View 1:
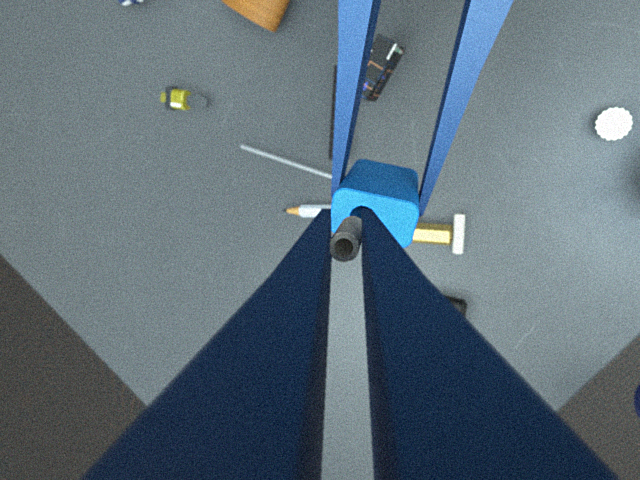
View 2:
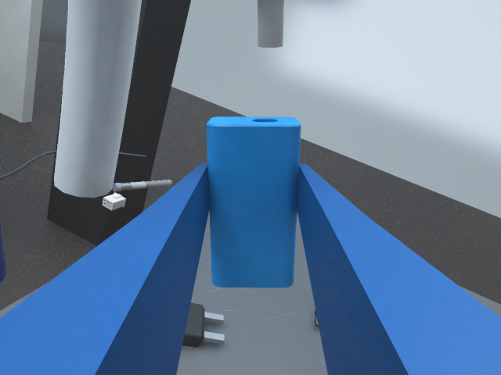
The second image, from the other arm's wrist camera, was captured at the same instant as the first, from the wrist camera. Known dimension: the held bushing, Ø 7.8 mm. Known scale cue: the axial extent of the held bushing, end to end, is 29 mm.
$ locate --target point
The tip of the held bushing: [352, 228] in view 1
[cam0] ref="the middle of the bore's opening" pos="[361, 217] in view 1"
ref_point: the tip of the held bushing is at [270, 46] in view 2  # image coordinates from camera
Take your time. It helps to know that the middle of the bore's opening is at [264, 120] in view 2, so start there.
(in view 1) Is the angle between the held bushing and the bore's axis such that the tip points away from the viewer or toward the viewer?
Away
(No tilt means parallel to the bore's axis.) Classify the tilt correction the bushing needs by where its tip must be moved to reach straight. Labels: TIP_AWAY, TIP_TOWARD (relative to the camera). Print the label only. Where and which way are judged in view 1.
TIP_TOWARD
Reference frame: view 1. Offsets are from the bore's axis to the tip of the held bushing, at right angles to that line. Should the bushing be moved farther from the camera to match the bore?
Yes
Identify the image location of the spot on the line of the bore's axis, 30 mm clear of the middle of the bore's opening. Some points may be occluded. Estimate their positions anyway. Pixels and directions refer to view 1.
[351, 246]
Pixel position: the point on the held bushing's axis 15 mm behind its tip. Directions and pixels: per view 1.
[348, 237]
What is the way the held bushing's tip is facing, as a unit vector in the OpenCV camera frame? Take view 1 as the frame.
[0.14, -0.19, 0.97]
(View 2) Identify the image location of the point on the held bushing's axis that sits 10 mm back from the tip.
[270, 10]
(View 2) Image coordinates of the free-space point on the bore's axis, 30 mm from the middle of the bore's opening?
[266, 23]
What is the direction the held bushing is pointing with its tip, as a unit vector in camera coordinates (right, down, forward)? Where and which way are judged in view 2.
[0.02, 0.89, 0.47]
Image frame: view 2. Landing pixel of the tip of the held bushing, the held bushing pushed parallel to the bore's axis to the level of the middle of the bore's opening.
[268, 121]
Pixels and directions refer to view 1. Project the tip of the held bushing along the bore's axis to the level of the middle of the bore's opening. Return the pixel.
[360, 208]
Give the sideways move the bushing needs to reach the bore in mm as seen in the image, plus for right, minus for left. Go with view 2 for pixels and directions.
-1 mm
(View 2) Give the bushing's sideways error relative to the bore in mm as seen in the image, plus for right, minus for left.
+1 mm
